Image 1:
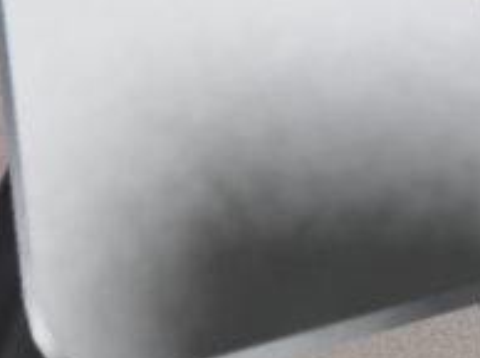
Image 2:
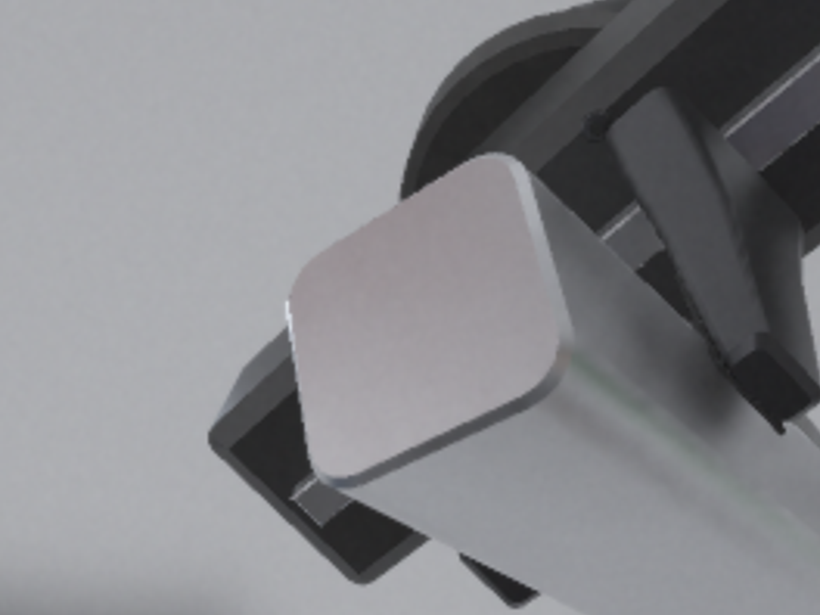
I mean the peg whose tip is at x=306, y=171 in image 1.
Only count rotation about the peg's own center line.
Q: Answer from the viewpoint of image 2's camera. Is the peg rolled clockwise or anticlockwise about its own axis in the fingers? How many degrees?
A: 14 degrees clockwise

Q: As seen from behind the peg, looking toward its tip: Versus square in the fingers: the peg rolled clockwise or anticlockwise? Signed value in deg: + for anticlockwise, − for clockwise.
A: 14

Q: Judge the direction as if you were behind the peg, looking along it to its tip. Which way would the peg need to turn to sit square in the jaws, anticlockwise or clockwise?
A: Clockwise

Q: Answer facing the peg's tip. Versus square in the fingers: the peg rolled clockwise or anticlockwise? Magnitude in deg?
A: 14 degrees clockwise

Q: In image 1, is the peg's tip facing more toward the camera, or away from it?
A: Away
